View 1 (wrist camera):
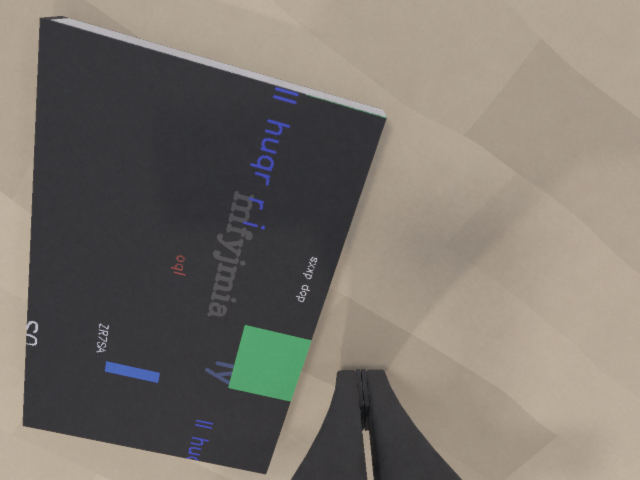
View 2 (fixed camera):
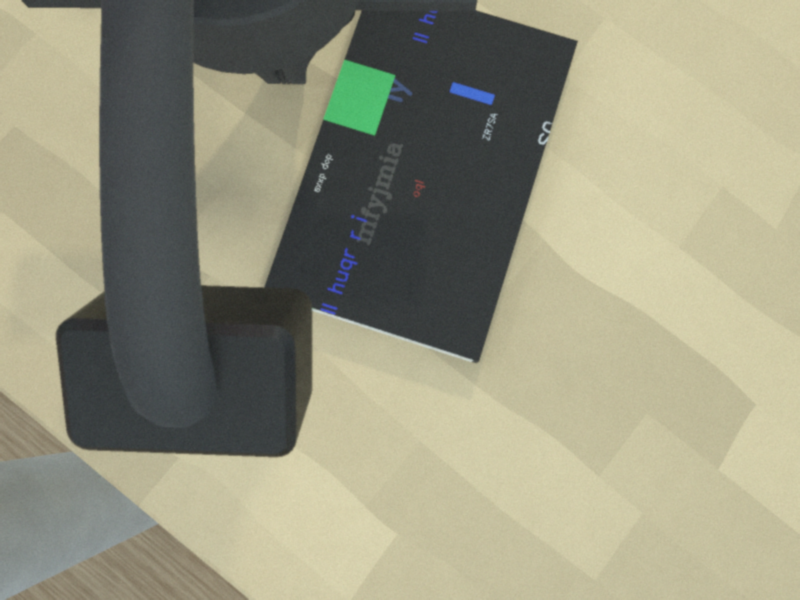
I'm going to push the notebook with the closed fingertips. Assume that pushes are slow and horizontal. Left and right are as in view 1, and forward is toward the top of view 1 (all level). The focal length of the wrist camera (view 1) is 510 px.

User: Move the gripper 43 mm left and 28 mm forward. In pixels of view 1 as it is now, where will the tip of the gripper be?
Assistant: (221, 308)

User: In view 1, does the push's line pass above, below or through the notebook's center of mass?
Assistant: Through it

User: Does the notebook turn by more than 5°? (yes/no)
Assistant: no

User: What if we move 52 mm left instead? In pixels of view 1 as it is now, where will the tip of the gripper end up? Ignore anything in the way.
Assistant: (201, 381)
